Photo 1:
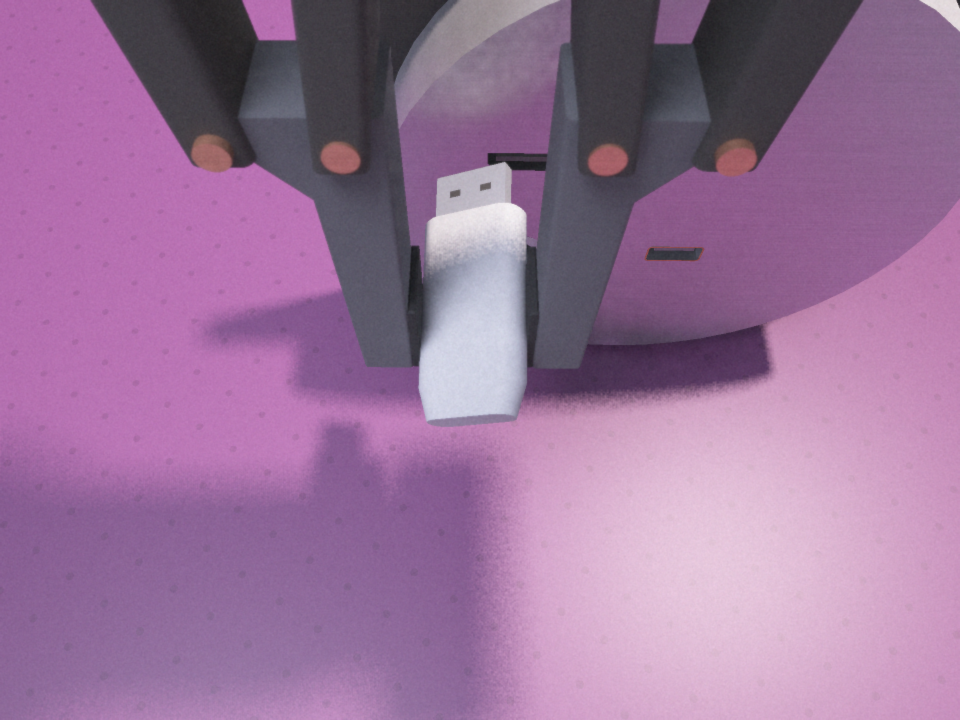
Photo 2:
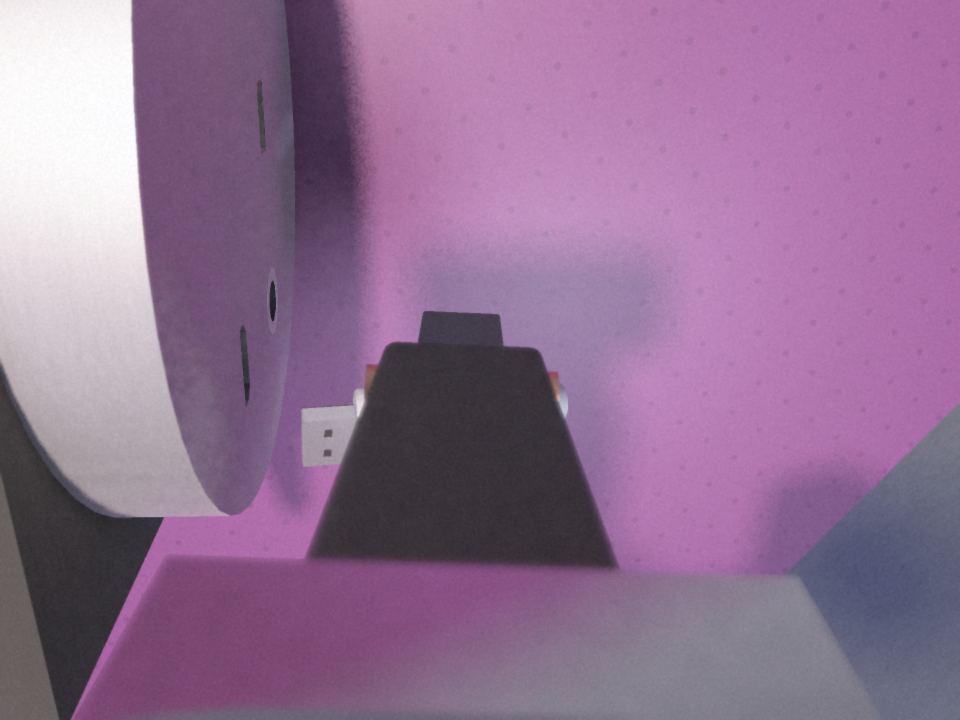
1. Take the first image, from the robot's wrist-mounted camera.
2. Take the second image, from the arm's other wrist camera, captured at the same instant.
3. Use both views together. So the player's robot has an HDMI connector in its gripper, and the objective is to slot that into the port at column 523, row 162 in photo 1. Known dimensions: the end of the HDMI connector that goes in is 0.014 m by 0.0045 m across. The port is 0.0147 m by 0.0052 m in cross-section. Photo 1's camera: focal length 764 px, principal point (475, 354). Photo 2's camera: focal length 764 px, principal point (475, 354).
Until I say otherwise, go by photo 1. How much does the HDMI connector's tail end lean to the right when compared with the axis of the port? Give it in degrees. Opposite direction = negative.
-1

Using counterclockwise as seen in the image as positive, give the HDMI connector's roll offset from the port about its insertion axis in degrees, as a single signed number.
26

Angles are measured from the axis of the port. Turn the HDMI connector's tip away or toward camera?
away

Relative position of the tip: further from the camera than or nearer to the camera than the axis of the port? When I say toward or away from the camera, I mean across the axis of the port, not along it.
nearer

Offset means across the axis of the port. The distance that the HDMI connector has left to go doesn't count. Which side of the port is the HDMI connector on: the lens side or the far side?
the lens side
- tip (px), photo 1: (475, 175)
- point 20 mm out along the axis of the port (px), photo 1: (526, 243)
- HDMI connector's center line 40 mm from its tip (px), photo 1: (471, 381)
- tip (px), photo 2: (302, 434)
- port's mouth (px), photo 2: (245, 363)
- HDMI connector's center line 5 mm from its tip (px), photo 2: (331, 432)
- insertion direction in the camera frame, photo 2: [-0.99, -0.01, -0.10]
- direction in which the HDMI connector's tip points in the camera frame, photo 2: [-0.97, 0.05, -0.25]
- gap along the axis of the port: 10 mm
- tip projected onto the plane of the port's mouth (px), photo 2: (241, 434)
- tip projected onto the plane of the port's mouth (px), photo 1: (476, 133)

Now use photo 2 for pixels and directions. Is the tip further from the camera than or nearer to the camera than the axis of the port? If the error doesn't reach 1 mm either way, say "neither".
nearer
